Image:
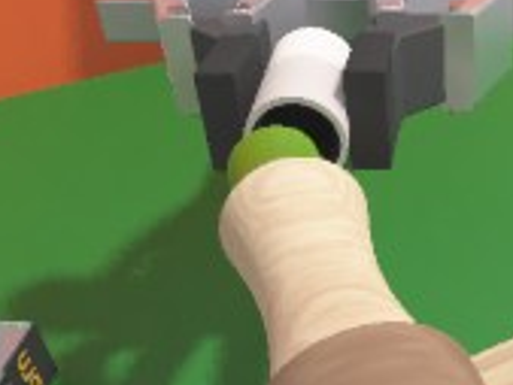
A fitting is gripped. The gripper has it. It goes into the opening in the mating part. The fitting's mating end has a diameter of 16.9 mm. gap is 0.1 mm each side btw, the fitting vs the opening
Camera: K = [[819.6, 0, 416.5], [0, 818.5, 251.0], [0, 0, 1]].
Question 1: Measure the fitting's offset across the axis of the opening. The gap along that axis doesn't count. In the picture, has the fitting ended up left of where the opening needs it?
Yes

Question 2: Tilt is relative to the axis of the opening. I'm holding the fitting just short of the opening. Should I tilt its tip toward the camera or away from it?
Toward the camera.

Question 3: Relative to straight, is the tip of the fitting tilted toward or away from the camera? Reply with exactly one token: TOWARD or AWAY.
AWAY

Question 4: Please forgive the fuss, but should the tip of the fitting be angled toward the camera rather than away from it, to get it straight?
Yes

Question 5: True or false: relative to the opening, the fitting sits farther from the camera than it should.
False

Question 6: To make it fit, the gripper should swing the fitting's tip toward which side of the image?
Right

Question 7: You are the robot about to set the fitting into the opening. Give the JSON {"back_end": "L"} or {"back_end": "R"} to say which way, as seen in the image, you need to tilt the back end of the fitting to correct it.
{"back_end": "L"}

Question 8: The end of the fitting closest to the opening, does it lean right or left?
It leans left.
